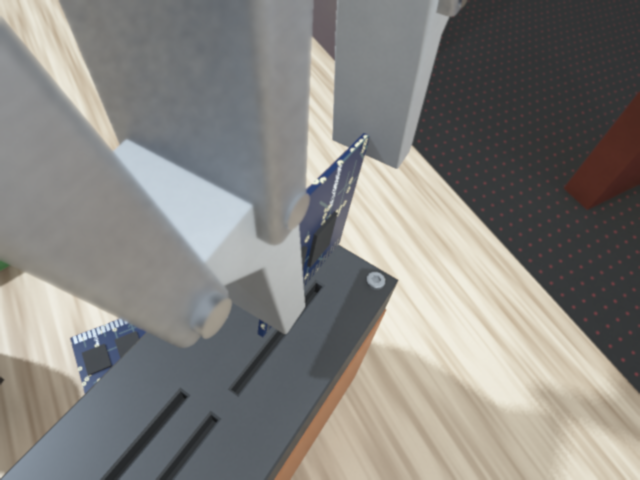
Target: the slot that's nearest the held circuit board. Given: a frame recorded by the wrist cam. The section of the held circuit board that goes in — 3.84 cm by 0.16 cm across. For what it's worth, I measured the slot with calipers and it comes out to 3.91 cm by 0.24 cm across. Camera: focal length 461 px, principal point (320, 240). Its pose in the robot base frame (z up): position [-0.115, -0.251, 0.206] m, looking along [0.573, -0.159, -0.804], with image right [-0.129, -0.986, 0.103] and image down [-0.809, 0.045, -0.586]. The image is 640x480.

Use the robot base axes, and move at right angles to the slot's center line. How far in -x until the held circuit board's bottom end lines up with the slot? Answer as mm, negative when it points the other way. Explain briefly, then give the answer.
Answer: Move right ≈ -4.4 mm, along [-0.20, -0.98, 0.00]
Move away from the camera ≈ -8.0 mm, along [0.98, -0.20, 0.00]
x: -4.4 × -0.2 + -8.0 × 0.98 = -7.0 mm
=> 7.0
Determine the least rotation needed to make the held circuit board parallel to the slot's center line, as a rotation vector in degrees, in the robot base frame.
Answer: [-4, -6, 0]
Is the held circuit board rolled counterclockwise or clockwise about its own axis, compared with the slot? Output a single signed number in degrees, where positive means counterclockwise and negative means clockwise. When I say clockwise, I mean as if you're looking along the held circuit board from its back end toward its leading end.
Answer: 2
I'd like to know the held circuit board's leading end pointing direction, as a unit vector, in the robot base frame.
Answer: [-0.11, 0.07, -0.99]
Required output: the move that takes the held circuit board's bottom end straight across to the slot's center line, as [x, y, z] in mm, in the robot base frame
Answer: [-7.0, 5.9, 0.0]
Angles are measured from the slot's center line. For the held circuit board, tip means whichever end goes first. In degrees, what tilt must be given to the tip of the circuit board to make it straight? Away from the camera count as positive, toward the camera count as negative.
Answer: +7°
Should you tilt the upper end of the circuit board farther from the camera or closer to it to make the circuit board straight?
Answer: closer
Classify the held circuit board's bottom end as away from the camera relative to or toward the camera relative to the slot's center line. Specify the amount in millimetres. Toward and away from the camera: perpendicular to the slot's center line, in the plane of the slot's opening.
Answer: Away, 8.0 mm
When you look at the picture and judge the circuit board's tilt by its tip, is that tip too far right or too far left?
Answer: The tip is too far left.
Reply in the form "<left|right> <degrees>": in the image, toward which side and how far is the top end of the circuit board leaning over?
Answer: right 3
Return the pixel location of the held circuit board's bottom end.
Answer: (302, 284)
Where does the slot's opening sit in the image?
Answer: (280, 333)
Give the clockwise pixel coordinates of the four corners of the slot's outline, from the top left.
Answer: (316, 281), (322, 285), (238, 394), (230, 388)
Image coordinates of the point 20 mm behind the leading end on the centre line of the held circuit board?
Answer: (314, 231)
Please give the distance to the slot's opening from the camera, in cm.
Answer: 12.9 cm
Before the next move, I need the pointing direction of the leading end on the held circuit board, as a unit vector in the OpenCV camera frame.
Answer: [-0.16, 0.68, 0.72]
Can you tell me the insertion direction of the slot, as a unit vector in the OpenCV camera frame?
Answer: [-0.10, 0.59, 0.80]
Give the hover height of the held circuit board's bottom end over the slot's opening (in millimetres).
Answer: 13.8 mm
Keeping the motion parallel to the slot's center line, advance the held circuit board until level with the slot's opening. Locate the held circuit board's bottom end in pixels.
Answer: (299, 308)
